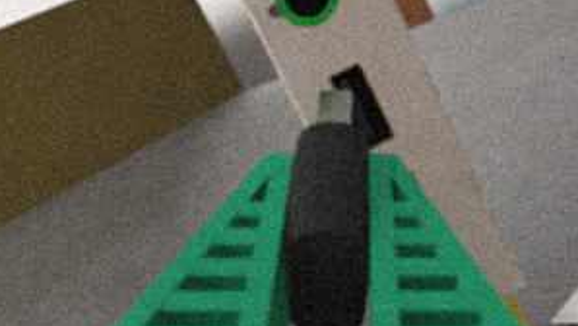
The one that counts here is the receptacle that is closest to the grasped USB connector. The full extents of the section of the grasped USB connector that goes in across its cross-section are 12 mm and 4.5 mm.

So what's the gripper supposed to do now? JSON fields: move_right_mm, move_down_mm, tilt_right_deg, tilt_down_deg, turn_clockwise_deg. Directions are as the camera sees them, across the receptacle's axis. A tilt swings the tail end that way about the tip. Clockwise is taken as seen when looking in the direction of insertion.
{"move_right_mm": 4.2, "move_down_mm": -1.3, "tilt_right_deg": 3, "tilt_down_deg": -19, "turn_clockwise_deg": -25}
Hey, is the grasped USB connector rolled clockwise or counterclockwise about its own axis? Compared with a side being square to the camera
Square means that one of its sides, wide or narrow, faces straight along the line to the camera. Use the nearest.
counterclockwise
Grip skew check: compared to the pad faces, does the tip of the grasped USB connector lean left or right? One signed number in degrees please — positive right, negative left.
0
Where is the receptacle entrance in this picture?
(361, 107)
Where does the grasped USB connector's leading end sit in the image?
(335, 128)
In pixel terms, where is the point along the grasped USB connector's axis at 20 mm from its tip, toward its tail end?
(331, 210)
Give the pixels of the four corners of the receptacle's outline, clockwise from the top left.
(328, 77), (358, 62), (394, 136), (364, 150)
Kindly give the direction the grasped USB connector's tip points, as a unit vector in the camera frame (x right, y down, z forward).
[-0.01, -0.53, 0.85]
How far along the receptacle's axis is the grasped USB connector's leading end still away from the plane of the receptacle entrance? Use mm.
Hard to tell from nearly end-on: roughly 3 to 16 mm. A look from the side would help.
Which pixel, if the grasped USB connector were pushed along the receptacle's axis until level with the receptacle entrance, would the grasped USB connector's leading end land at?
(334, 116)
